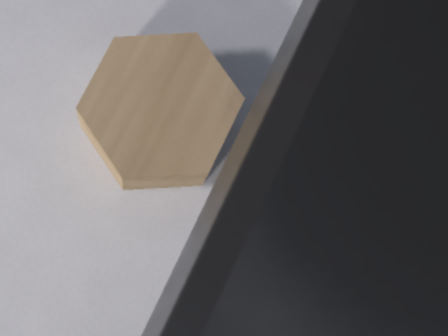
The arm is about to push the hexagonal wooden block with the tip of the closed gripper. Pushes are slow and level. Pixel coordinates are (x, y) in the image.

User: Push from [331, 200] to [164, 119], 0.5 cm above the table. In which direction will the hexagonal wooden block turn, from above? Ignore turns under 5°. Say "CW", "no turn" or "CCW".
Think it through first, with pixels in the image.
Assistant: In the image, it goes mostly left.
The center of mass is at [158, 112]. Projected to the push's height, it's at [158, 117].
The push's line passes through the center of mass.
Pushing left, through the center of mass, slides it with almost no turn.
Answer: no turn
